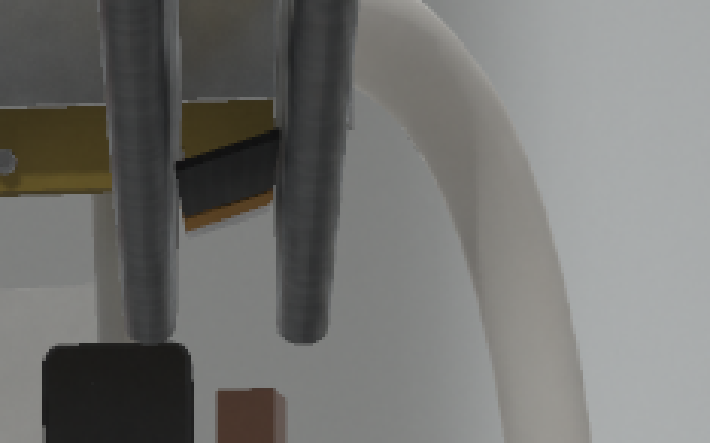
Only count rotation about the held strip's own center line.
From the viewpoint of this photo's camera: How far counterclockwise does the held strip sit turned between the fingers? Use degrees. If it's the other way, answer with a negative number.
18
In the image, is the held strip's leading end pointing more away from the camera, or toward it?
away
